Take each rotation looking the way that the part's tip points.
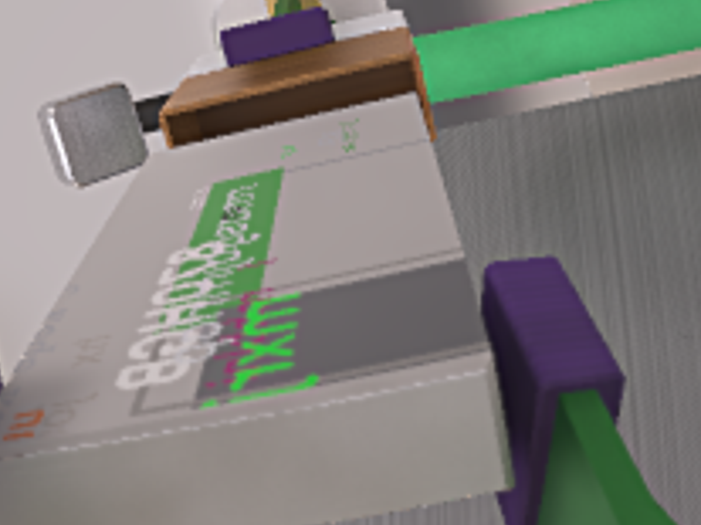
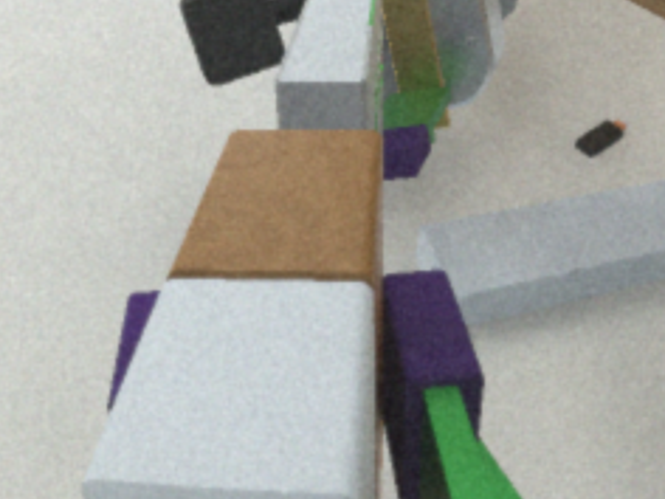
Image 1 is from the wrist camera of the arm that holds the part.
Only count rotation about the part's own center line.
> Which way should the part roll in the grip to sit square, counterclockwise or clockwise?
Clockwise
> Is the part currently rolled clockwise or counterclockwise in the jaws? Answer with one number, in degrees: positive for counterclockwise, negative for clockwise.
+11
